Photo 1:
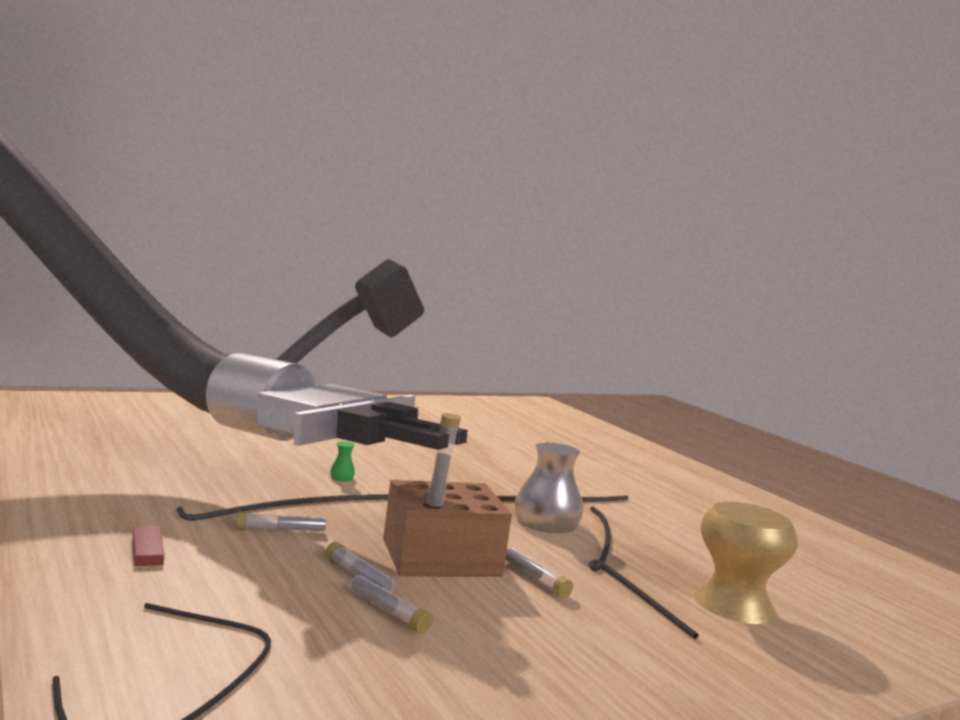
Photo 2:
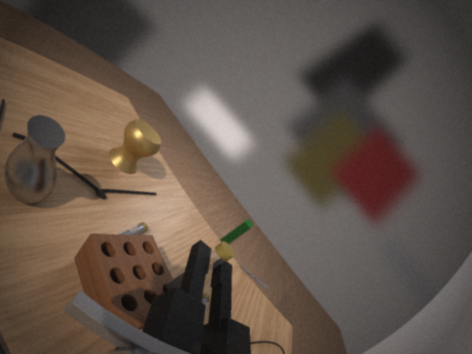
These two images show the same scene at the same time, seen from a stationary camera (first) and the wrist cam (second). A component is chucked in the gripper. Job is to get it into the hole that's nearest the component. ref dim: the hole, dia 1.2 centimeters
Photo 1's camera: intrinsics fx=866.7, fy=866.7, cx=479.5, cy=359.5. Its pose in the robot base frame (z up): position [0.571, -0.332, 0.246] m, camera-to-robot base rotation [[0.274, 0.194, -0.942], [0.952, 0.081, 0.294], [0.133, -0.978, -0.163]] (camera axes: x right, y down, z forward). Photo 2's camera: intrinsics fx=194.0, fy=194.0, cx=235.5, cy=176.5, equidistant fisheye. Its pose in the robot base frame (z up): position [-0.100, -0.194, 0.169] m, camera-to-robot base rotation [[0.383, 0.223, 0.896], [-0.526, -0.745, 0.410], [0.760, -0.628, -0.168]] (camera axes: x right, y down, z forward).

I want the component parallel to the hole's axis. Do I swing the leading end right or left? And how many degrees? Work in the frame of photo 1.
Right, 3 deg

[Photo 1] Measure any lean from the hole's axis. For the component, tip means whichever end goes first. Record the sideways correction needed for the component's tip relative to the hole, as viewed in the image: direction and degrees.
Right, 3°
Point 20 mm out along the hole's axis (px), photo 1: (435, 478)
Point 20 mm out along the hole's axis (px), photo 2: (184, 282)
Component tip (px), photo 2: (171, 287)

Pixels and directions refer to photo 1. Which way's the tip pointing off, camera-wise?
Away from the camera.

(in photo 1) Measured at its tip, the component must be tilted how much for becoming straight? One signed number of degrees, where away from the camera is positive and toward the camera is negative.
-2°
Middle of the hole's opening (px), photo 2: (169, 290)
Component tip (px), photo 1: (434, 503)
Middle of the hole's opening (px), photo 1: (431, 505)
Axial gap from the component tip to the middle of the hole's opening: 2.2 mm
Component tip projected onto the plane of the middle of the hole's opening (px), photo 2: (169, 288)
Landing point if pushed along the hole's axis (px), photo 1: (434, 506)
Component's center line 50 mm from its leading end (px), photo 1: (447, 434)
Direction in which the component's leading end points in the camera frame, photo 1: [-0.19, 0.96, 0.20]
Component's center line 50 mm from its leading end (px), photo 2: (214, 258)
